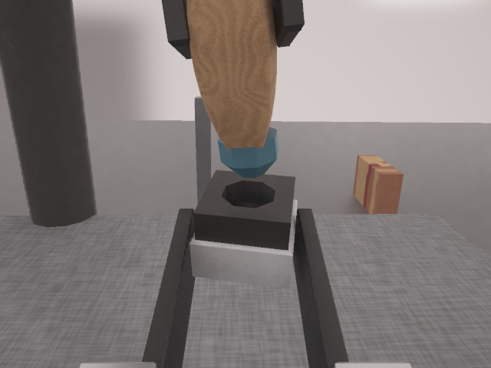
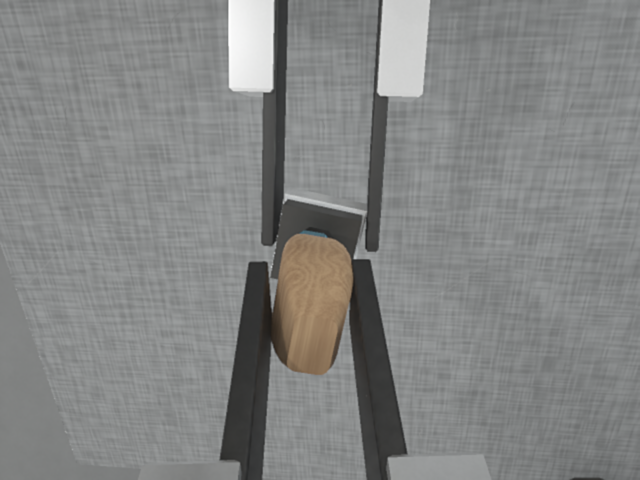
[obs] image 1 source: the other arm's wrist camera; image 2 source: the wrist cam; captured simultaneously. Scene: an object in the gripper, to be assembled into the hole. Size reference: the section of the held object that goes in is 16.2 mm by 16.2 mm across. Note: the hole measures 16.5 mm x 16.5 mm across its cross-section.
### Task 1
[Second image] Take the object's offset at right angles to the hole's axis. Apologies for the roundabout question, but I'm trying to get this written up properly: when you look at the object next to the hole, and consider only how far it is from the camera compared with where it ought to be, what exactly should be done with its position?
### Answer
Move it farther from the camera
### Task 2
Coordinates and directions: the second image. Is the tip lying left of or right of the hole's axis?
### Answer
Left
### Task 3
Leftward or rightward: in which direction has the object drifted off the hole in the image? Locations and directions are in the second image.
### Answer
Leftward
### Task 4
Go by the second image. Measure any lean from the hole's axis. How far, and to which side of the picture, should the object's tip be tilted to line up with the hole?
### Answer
7° to the right
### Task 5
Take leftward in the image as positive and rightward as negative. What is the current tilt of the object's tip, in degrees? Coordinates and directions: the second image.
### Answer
7°
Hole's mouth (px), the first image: [248, 193]
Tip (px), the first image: [252, 171]
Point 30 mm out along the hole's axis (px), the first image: [250, 101]
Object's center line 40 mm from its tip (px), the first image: [234, 29]
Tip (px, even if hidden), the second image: [309, 250]
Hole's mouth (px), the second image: [314, 250]
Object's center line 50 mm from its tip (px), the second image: [311, 318]
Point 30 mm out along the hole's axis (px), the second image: [303, 280]
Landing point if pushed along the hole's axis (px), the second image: [312, 242]
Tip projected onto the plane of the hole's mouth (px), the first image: [251, 198]
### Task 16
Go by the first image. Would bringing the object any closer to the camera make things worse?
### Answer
Yes
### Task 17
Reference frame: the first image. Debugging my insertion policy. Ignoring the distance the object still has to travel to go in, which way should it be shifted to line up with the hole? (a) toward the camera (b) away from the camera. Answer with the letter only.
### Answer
b
